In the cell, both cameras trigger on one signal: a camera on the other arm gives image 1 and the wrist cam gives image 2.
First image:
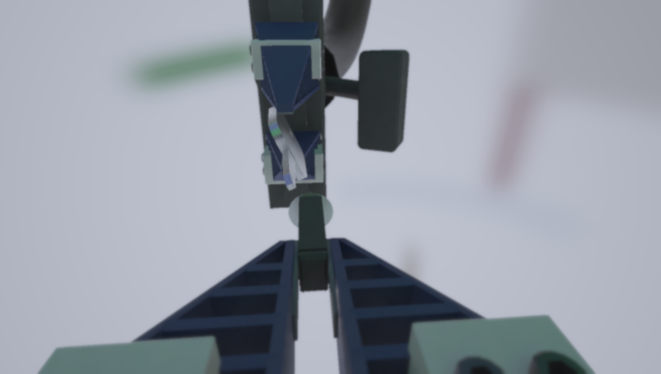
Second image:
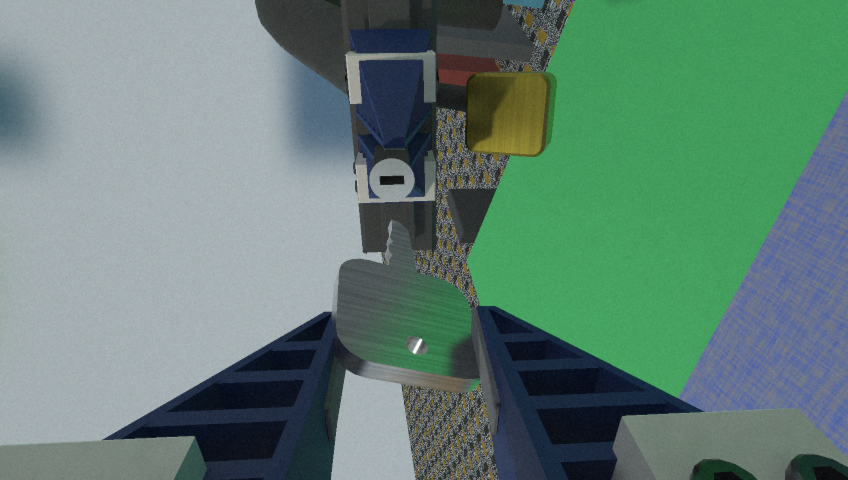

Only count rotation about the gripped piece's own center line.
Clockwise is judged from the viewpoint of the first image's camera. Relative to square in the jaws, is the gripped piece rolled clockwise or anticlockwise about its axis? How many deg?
anticlockwise, 23°

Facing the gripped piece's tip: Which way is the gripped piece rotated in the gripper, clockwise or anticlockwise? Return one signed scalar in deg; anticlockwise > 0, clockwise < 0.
23

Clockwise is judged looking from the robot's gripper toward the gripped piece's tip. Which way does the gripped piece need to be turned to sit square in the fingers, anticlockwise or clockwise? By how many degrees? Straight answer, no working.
anticlockwise, 23°
